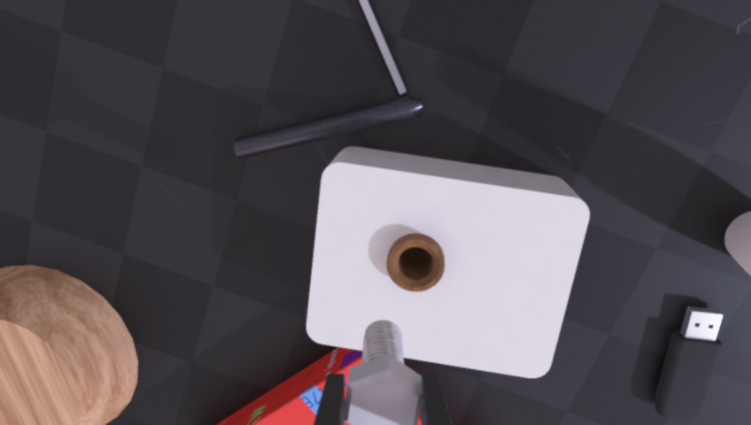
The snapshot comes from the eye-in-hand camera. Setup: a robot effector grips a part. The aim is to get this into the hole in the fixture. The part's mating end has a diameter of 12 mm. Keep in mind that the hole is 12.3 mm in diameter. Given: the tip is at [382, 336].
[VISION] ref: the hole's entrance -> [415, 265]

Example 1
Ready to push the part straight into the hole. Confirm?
No. Tilt the part's rear end 5° left, pivoting on its tip. Shift the part 8 mm right and 13 mm towards the camera. Then guide it straight in.

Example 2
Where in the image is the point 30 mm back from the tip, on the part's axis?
[382, 396]

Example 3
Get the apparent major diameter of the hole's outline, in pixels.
36 px

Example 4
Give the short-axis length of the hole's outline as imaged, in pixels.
33 px

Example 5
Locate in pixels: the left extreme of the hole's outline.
[397, 263]

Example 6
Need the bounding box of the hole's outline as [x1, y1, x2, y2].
[397, 249, 433, 282]

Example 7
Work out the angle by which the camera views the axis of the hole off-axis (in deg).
22°

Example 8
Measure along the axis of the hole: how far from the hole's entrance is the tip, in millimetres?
27 mm

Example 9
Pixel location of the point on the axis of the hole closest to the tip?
[412, 300]

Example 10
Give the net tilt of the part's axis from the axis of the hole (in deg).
5°
